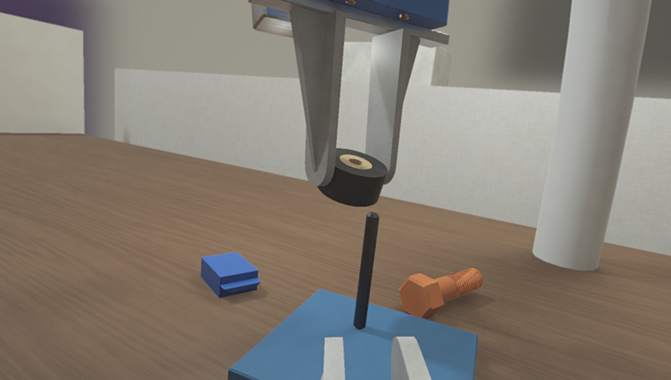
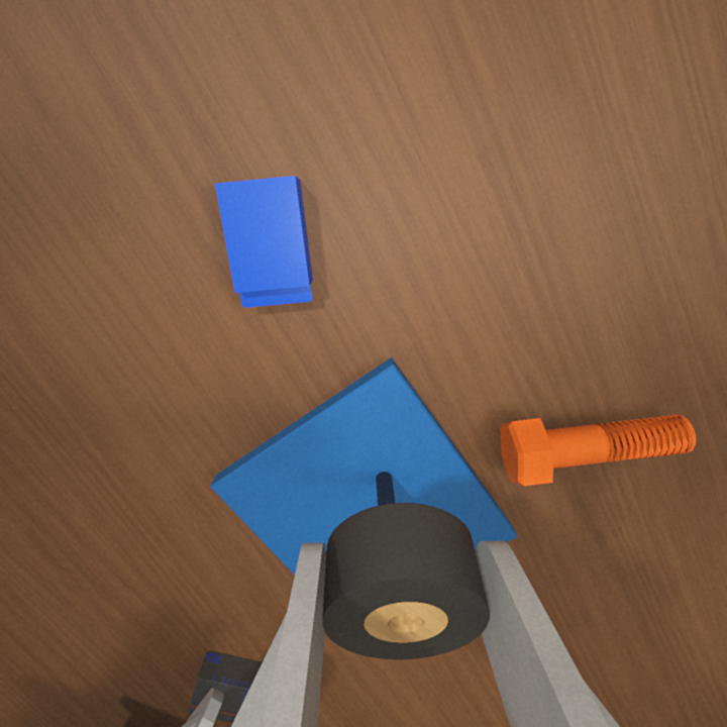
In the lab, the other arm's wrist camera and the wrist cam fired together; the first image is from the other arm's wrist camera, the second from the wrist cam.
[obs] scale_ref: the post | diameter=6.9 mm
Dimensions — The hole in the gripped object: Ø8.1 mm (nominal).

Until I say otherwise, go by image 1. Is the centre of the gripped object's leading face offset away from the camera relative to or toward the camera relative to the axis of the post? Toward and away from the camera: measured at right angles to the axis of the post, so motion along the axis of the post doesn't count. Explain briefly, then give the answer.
Image 1: leading end at (347, 191), post at (373, 213)
Image 2: leading end at (399, 546), post at (396, 603)
Let g be the gap along the axis, d the offset away from image 1's camera, and s the offset to the right in image 1
s ≈ -15.5 mm
In image 1 it looks 10.5 mm out along the axis: 0.97 g + 0.24 d + 0.01 s = 10.5
In image 2 it looks -12.6 mm out along the axis: 0.73 g - 0.5 d + 0.47 s = -12.6
Solving: g = 6.1 mm, d = 19.6 mm
Answer: Away
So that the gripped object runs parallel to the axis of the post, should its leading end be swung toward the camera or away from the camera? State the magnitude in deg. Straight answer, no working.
14 degrees toward
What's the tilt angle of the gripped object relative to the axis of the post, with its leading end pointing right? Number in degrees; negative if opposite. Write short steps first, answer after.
Leading end at (347, 191)
10 mm back along its center line: (351, 175)
If it were straight, that would be at (348, 173)
The difference has a component of 3.1 px right
At about 1.79 px/mm, that's 3.1 / 1.79 = 1.7 mm
Its back end leans asin(1.7 / 10) = 10° that way, so its leading end points left
Answer: -10
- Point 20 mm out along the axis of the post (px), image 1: (378, 175)
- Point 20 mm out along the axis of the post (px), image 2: (404, 672)
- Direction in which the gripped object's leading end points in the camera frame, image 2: [-0.02, -0.58, 0.82]
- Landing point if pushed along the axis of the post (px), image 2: (397, 530)
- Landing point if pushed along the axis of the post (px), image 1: (345, 201)
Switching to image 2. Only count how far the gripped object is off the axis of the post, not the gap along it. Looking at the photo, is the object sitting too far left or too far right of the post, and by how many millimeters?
Too far right, 2.3 mm
